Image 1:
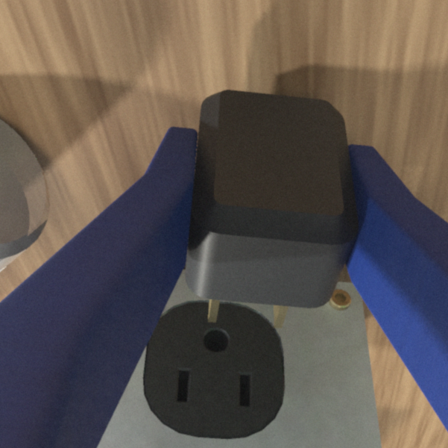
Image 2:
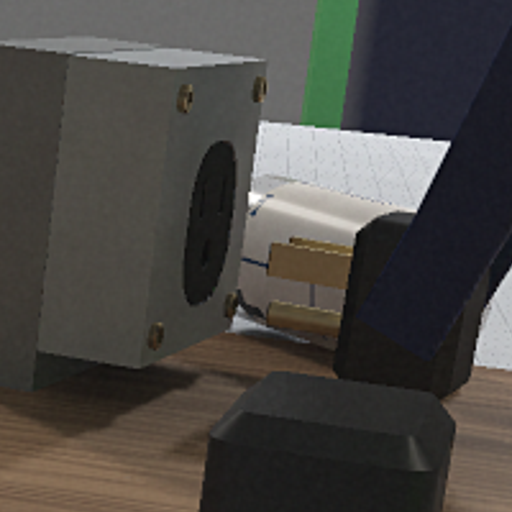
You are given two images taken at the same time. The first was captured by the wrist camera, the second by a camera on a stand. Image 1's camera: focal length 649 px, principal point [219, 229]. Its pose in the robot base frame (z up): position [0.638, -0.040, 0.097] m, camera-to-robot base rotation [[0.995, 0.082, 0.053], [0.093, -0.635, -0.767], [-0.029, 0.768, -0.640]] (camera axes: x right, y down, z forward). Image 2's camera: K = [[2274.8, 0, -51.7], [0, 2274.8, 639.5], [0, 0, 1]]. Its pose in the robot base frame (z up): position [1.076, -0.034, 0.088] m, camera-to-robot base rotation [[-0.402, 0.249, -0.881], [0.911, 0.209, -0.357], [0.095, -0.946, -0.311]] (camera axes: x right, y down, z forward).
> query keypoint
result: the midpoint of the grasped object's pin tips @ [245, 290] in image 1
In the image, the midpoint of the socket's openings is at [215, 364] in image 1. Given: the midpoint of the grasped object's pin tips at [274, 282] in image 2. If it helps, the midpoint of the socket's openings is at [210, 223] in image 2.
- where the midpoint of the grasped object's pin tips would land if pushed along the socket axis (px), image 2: [197, 270]
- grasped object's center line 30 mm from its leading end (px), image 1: [268, 185]
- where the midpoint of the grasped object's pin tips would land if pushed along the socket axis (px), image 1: [236, 330]
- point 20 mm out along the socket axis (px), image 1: [224, 313]
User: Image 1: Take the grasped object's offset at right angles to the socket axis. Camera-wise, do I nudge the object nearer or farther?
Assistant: nearer
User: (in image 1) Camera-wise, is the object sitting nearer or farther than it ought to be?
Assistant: farther
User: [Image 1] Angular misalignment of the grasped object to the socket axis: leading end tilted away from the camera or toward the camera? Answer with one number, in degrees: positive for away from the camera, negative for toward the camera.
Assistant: -1
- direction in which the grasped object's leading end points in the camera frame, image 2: [-0.91, -0.23, 0.36]
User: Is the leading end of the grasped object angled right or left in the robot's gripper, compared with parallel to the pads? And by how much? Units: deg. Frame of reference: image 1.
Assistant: 0°
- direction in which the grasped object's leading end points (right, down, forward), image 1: [-0.10, 0.65, 0.75]
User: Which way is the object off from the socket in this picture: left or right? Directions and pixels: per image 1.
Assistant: right
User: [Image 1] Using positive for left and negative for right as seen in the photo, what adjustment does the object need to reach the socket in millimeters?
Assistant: +3.1 mm
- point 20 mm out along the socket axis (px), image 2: [310, 238]
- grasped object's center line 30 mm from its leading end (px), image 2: [427, 309]
